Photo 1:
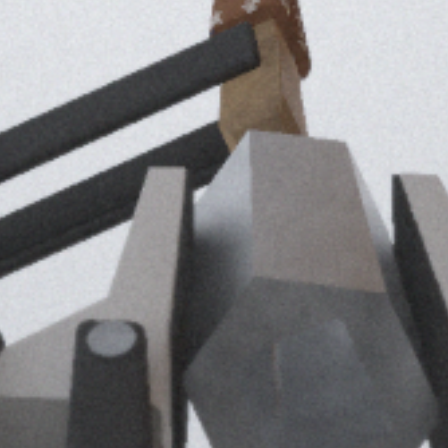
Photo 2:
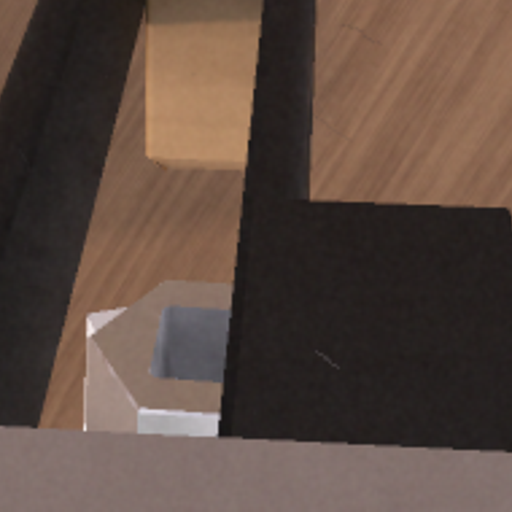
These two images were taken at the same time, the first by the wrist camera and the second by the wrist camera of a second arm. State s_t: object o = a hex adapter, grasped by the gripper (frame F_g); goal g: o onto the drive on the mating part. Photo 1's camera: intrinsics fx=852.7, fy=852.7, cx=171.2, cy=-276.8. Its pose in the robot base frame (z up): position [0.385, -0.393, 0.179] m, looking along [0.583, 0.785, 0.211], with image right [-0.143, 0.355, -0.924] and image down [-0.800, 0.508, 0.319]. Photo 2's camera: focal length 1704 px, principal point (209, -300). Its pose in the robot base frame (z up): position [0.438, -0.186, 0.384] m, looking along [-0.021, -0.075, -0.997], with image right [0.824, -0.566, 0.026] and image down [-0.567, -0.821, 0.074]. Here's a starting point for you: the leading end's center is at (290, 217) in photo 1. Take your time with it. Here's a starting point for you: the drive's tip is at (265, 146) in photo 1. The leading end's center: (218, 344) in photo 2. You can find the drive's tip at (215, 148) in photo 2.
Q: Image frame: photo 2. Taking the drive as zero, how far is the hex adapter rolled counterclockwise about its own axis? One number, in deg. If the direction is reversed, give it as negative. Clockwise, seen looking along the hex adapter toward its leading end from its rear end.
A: +1

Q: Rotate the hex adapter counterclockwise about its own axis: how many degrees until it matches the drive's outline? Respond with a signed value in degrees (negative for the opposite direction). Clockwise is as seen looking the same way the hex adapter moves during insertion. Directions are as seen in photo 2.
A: -1

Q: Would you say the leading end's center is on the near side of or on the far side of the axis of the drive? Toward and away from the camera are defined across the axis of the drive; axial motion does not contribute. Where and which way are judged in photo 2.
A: far side

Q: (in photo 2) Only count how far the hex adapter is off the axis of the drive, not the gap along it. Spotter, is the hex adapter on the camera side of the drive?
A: No

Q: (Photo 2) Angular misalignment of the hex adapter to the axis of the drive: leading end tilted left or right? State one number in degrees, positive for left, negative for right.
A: -1
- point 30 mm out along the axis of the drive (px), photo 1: (271, 252)
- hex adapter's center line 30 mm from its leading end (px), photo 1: (308, 378)
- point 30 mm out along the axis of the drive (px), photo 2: (214, 415)
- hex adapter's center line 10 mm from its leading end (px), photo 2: (215, 428)
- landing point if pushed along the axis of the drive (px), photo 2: (218, 133)
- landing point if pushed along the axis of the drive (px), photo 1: (282, 138)
